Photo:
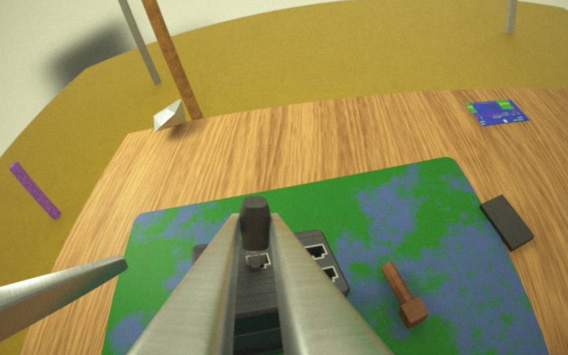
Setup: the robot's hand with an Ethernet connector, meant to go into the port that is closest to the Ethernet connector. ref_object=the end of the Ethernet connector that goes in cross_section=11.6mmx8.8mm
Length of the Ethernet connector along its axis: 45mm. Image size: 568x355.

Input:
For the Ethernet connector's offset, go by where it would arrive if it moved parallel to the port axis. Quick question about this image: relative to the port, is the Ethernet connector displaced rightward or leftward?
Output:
It's displaced leftward.
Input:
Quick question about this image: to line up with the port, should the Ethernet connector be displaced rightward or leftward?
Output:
It should be displaced rightward.
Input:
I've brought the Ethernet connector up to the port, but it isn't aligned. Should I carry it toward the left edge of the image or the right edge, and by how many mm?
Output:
The right edge, 2 mm
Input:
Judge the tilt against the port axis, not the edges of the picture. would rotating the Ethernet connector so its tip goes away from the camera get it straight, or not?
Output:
yes
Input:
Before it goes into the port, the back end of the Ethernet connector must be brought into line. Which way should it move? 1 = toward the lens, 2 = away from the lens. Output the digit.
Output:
1
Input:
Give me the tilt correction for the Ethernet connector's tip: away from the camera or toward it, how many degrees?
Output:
Away from the camera, 4°
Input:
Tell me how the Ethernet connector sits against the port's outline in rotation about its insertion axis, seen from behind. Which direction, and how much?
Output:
Clockwise, 12 degrees
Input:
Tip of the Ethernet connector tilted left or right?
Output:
Right
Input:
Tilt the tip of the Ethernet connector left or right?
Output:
Left
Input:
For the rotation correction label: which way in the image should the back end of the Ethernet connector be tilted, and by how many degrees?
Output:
Right, 4°
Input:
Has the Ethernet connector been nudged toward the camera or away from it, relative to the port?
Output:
Toward it
